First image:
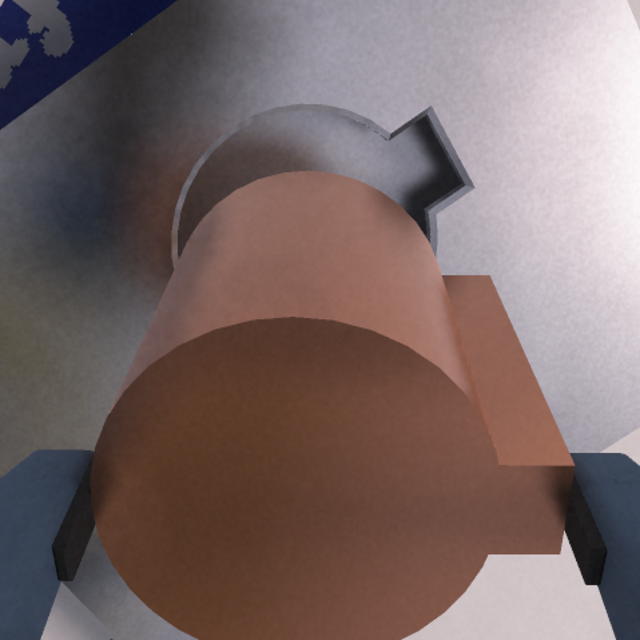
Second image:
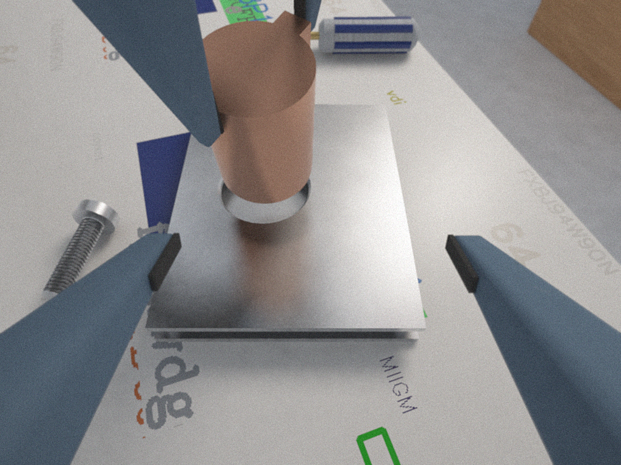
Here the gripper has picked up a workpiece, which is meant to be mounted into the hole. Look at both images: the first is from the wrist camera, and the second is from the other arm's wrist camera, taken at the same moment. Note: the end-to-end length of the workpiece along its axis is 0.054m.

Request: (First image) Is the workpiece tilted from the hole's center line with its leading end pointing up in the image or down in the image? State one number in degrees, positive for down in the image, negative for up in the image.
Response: -6

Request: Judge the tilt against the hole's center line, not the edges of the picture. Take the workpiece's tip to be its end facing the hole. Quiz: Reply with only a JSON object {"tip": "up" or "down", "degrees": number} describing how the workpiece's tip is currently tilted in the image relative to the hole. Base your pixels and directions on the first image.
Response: {"tip": "up", "degrees": 6}

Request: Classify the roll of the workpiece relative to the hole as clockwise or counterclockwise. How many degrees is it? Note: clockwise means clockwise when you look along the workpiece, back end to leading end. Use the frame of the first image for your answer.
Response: Clockwise, 32°

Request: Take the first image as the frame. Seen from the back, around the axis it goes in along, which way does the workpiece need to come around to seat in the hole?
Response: Counterclockwise

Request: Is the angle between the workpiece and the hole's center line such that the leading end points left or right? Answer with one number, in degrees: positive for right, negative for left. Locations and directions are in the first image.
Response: 10

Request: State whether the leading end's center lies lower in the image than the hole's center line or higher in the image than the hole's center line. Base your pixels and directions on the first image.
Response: Lower

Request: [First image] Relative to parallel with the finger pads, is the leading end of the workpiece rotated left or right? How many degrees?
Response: 0°

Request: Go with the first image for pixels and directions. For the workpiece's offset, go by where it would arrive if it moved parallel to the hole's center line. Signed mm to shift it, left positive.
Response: -3 mm

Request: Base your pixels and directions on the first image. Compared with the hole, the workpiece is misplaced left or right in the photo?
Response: Left

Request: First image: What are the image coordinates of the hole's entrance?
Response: (307, 247)

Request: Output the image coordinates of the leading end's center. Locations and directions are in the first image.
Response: (308, 308)

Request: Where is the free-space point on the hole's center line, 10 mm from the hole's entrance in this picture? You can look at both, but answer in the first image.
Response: (316, 260)

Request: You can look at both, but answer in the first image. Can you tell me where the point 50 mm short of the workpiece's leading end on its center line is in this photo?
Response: (297, 488)

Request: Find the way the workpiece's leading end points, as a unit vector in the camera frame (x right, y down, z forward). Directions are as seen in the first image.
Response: [0.01, -0.51, 0.86]

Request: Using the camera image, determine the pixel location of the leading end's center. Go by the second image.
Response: (266, 163)

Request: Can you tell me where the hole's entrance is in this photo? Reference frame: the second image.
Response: (264, 186)

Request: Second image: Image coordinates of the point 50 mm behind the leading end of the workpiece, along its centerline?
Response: (253, 75)

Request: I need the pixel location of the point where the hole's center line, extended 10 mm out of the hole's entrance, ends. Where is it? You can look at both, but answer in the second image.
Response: (263, 171)

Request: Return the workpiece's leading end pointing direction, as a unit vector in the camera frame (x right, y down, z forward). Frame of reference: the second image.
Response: [-0.02, 0.39, 0.92]

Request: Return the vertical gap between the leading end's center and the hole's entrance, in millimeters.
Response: 21 mm

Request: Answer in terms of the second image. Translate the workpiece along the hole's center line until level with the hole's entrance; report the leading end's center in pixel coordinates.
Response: (269, 194)

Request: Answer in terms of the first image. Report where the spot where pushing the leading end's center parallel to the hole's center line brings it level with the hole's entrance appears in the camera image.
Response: (290, 276)
